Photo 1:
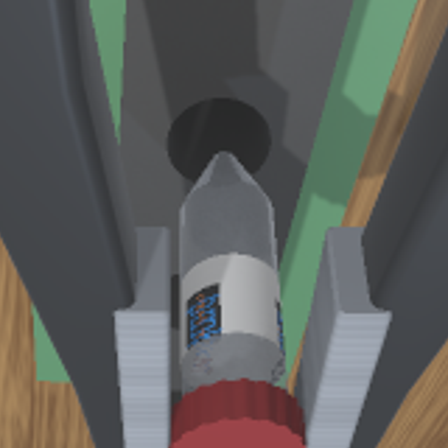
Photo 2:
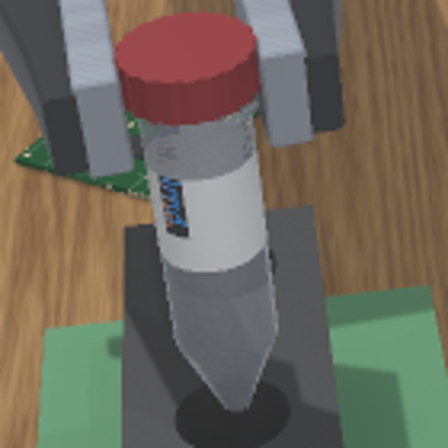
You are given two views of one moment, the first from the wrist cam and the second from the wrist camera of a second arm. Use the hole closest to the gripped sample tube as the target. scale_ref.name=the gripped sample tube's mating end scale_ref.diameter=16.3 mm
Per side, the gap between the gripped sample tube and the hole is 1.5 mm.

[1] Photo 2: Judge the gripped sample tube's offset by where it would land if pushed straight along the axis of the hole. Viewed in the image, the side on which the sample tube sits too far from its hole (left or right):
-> Right
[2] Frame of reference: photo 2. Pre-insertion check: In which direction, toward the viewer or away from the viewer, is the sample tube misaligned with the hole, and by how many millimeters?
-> Toward the viewer, 1.1 mm
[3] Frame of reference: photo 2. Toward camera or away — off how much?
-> 1.1 mm toward the camera.
